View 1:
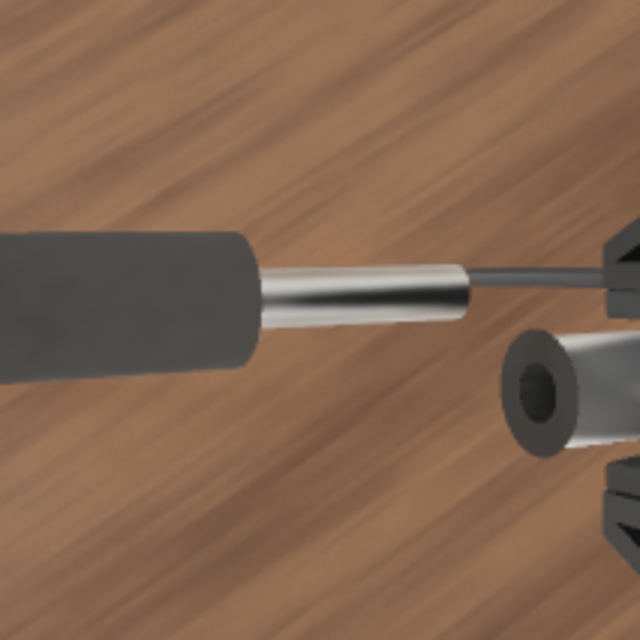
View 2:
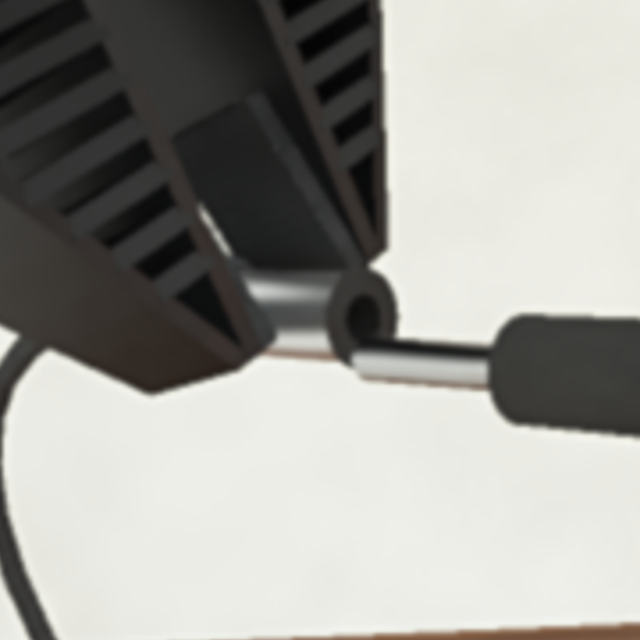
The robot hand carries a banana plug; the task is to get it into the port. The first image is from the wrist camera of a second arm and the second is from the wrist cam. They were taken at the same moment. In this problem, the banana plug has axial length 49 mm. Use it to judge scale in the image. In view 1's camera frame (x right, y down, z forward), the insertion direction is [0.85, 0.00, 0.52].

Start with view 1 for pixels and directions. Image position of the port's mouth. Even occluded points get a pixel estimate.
[538, 393]
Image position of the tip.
[461, 291]
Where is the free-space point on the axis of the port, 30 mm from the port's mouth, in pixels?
[167, 426]
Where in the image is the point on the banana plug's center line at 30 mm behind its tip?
[50, 306]
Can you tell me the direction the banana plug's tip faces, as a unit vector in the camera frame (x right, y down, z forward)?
[0.85, 0.00, 0.52]
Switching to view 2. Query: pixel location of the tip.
[364, 358]
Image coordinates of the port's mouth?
[363, 318]
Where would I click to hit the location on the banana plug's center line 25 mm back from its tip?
[593, 374]
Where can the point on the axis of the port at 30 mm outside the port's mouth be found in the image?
[620, 330]
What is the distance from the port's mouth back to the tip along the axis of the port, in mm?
7.9 mm
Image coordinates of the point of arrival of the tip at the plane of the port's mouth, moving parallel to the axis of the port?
[303, 354]
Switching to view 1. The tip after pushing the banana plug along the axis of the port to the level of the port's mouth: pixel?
[548, 288]
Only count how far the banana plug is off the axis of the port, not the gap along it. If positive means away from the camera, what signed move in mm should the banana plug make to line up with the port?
+2.2 mm
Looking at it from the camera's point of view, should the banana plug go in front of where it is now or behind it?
behind
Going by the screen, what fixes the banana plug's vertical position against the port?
Bring it lower
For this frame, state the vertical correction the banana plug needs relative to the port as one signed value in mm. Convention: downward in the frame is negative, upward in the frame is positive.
-7.9 mm
